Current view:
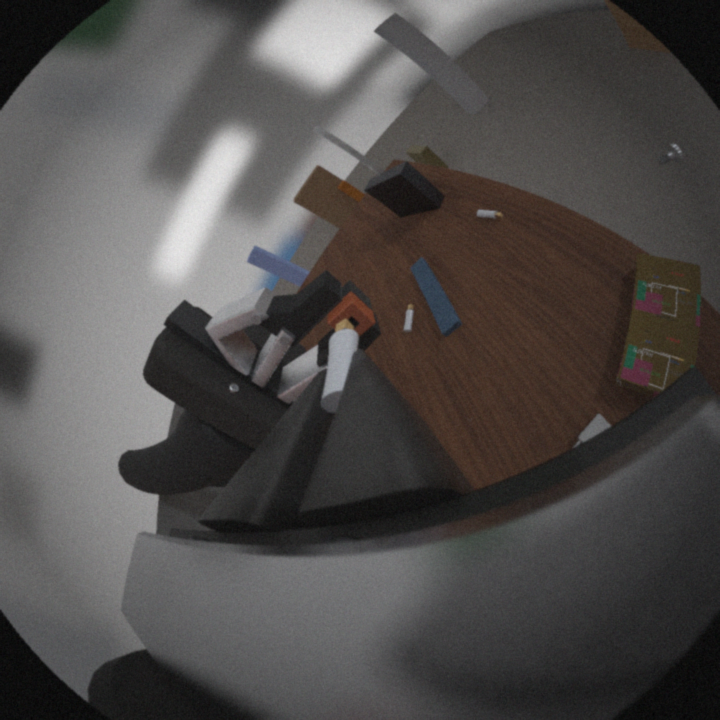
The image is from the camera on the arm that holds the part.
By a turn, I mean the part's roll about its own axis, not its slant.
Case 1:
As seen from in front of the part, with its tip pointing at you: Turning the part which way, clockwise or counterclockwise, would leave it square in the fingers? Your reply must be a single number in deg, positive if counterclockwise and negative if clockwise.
0
